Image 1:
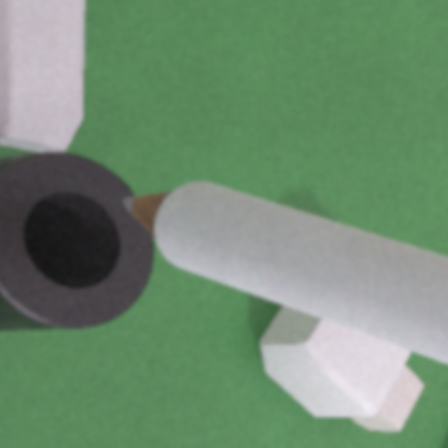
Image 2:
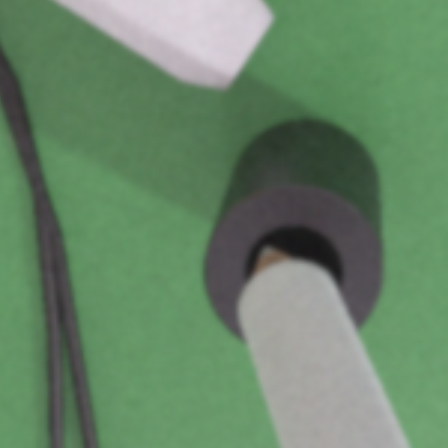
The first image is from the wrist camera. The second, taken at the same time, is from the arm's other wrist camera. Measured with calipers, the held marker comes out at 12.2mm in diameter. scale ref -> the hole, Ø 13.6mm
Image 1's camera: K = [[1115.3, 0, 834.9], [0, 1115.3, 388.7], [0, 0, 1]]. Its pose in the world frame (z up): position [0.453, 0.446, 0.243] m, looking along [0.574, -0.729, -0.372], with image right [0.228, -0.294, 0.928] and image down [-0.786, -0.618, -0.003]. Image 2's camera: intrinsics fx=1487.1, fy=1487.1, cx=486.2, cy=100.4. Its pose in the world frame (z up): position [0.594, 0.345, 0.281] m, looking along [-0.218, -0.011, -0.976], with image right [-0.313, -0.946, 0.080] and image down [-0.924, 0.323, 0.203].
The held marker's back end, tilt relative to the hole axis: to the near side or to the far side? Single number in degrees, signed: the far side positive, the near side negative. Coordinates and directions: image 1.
-4

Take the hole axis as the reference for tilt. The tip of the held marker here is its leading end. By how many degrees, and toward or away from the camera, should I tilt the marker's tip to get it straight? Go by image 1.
4 degrees, toward the camera.
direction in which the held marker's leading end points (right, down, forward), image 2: [-0.30, -0.36, 0.88]

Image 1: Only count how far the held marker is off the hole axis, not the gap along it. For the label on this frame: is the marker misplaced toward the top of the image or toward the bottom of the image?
Top

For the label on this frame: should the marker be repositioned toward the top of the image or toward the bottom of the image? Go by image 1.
Bottom

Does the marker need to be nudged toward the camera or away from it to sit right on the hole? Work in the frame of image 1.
Toward it

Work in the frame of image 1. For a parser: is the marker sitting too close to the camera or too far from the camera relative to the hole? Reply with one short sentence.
It is too far from the camera.
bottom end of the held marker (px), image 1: [127, 202]
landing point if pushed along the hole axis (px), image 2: [270, 236]
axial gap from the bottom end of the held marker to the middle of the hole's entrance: 7.0 mm
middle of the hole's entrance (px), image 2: [293, 272]
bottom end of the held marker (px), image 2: [267, 251]
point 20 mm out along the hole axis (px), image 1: [174, 232]
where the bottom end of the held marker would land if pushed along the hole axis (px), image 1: [93, 205]
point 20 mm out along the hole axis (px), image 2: [286, 323]
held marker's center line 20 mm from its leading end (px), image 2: [296, 326]
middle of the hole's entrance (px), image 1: [74, 240]
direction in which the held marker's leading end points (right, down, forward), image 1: [-0.89, -0.28, 0.37]
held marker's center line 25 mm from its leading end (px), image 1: [249, 243]

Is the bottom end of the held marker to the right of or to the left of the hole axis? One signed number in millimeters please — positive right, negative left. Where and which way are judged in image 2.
-3.9

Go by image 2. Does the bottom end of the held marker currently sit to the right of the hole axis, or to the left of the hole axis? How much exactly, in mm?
3.9 mm left

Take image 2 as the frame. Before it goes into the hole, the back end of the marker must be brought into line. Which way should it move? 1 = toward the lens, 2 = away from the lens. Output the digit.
1

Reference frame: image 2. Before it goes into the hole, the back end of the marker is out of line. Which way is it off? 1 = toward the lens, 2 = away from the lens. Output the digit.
2
